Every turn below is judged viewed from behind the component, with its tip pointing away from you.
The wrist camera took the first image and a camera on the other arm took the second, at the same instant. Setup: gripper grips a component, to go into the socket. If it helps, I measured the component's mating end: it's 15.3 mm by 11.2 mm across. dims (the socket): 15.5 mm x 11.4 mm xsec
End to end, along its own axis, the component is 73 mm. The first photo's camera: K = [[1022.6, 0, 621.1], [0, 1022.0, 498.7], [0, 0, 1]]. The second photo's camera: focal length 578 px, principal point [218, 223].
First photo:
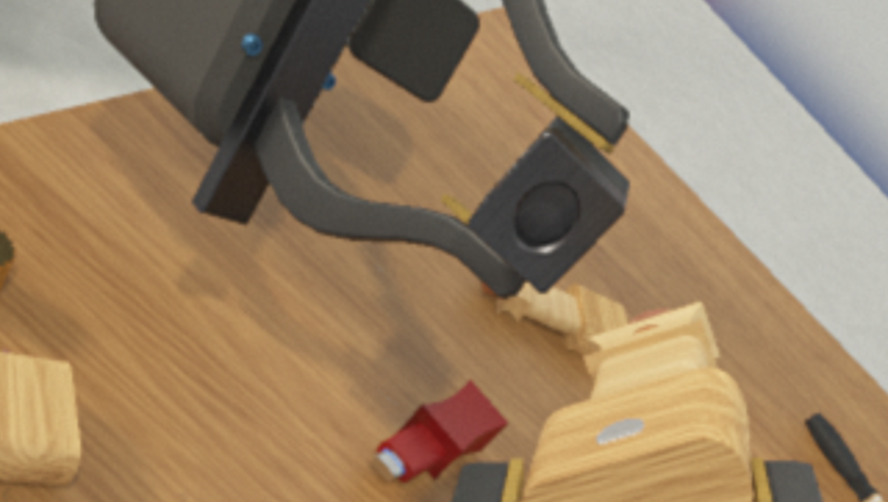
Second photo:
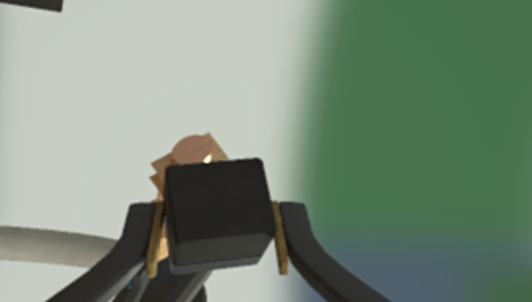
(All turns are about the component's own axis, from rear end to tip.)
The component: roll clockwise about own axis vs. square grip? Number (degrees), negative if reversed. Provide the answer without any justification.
-19

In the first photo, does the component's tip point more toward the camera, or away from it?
away
